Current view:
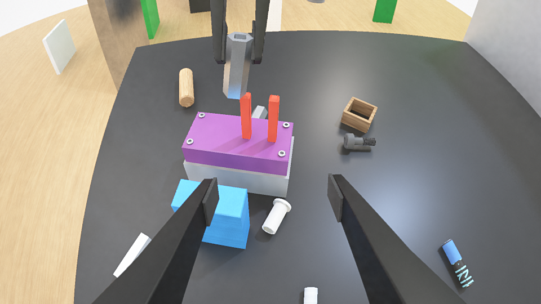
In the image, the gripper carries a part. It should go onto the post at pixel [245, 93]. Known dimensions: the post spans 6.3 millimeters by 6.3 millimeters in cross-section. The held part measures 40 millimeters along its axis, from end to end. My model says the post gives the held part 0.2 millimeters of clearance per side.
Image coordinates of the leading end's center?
(234, 93)
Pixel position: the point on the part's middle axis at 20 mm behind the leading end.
(237, 66)
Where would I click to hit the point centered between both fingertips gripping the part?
(238, 62)
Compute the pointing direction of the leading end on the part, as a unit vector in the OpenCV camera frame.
[-0.15, 0.67, 0.72]
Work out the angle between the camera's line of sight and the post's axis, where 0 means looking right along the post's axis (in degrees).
52
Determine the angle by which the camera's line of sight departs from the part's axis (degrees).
54
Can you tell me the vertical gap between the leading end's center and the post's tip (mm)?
2.2
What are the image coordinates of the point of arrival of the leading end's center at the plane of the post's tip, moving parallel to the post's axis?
(234, 95)
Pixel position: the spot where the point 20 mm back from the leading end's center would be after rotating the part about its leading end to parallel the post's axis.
(232, 66)
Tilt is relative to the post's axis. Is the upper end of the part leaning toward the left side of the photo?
No
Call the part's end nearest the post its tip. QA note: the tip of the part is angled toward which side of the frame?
Left
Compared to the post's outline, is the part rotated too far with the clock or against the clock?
against
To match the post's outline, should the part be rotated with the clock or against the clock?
with
